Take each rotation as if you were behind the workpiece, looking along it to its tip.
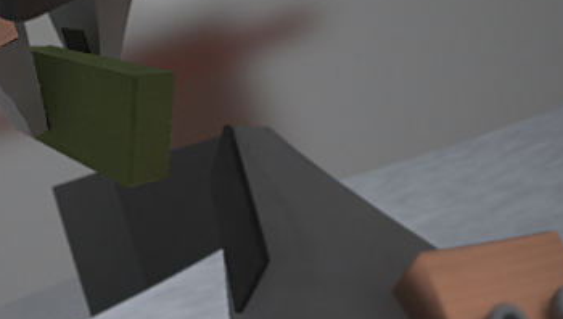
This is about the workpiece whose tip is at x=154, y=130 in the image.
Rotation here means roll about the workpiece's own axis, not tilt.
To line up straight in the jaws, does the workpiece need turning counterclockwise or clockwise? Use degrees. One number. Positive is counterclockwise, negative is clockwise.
-22
